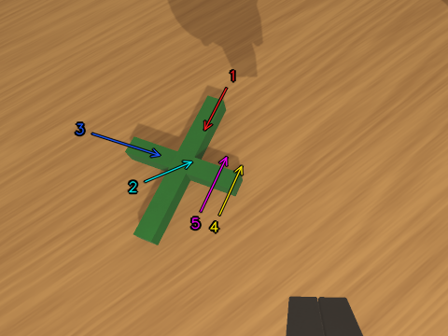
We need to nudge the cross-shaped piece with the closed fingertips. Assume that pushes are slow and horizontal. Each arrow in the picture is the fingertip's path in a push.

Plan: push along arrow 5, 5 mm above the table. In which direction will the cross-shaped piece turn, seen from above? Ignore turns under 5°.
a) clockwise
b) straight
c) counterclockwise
c

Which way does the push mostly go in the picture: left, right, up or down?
up

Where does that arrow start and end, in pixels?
From (200, 211) to (226, 157)
